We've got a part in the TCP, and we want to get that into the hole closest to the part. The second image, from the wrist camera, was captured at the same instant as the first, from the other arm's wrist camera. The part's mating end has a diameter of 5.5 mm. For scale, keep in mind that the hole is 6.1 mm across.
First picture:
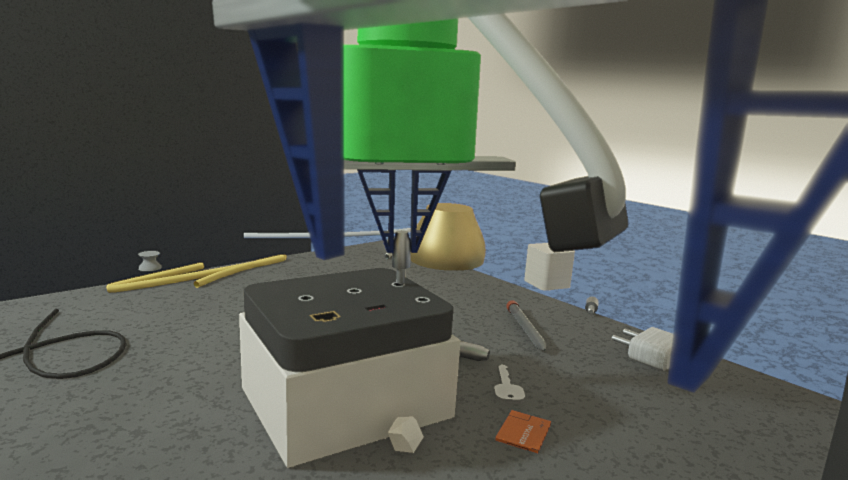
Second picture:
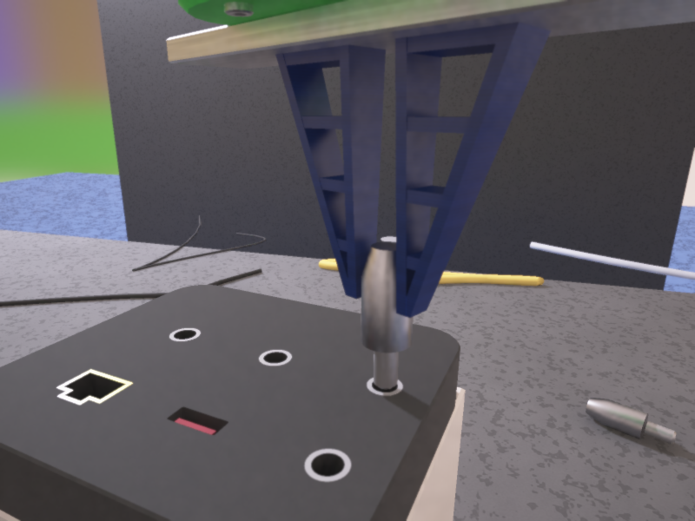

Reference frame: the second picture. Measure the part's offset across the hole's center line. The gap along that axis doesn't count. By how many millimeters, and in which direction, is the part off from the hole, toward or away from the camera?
2 mm toward the camera
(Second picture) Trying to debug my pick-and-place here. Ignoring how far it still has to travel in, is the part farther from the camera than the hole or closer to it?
Closer
